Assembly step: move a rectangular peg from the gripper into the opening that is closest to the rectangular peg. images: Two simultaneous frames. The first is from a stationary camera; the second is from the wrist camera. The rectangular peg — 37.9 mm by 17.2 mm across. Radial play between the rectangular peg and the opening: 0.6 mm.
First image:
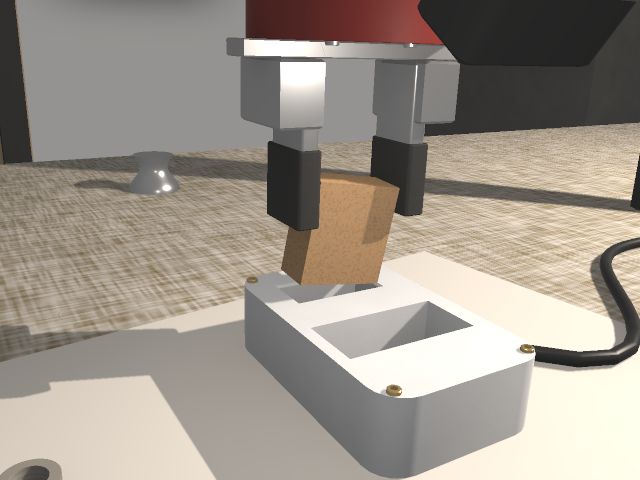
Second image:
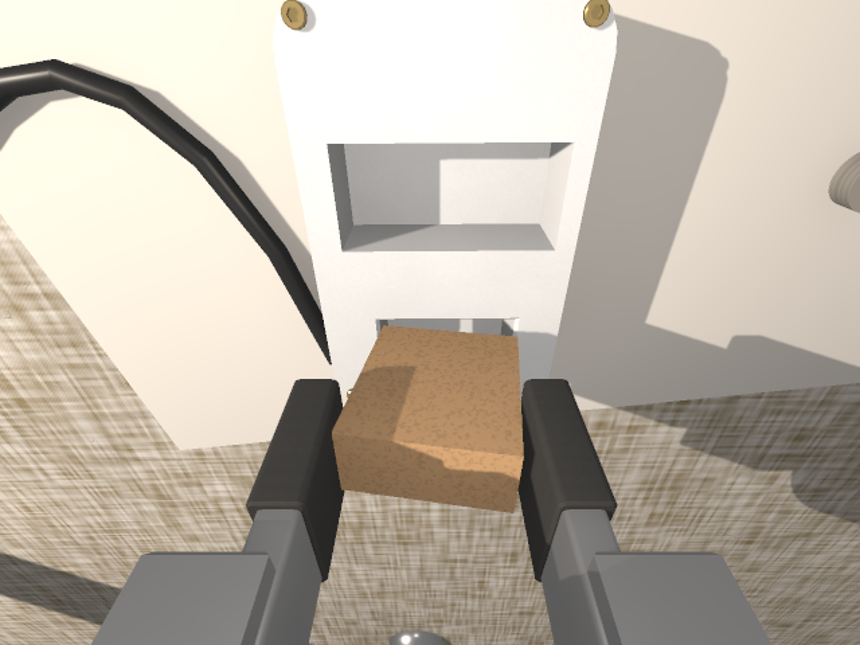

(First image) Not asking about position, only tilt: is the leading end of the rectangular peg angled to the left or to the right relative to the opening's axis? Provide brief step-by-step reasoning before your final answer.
Leading end at (329, 276)
30 mm back along its center line: (344, 208)
If it were straight, that would be at (332, 207)
The difference has a component of 11.8 px to the right
At about 2.47 px/mm, that's 11.8 / 2.47 = 4.8 mm
Its back end leans asin(4.8 / 30) = 9° that way, so its leading end points to the left
=> Left
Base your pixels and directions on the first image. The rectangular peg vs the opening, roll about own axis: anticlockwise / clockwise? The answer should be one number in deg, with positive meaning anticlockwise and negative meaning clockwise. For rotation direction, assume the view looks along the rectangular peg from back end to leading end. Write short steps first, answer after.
Across its leading end, its midline runs from (290, 277) to (365, 275)
Matched to the opening, that would run from (290, 277) to (365, 275)
So it's rolled about 0°
=> 0
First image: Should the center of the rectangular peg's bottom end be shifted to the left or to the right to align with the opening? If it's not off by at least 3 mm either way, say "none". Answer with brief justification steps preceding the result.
Leading end at (329, 276), opening at (329, 286)
Gap along the axis ≈ 4.4 mm
Pushed straight in, it lands at (329, 286)
Its miss has a component of 0.5 px to the left
Scale that way ≈ 2.37 px/mm
Offset = 0.5 / 2.37 = 0.2 mm
=> none
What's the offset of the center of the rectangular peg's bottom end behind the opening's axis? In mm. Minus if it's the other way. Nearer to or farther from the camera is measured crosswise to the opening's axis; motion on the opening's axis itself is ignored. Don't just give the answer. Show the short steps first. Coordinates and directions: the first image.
The first image: leading end at (329, 276), opening at (329, 286)
The second image: leading end at (448, 355), opening at (446, 346)
Let g be the gap along the axis, d the offset away from the first image's camera, and s the offset to the right in the first image
s ≈ -0.2 mm
In the first image it looks 4.0 mm out along the axis: 0.93 g + 0.37 d = 4.0
In the second image it looks 0.4 mm across the axis (right is positive): -0.58 d - 0.81 s = 0.4
Solving: g = 4.5 mm, d = -0.4 mm
=> -0.4
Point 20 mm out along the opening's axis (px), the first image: (331, 240)
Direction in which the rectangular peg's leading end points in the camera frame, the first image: [-0.19, 0.94, 0.28]
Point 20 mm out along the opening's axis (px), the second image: (449, 394)
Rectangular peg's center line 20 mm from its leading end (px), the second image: (439, 402)
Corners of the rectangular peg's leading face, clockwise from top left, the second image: (383, 325), (517, 336), (511, 385), (386, 373)
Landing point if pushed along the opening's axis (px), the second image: (447, 346)
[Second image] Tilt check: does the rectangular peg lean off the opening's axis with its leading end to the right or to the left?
Right
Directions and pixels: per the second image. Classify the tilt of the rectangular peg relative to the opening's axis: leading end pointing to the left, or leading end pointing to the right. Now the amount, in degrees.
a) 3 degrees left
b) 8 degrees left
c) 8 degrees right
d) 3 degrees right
c
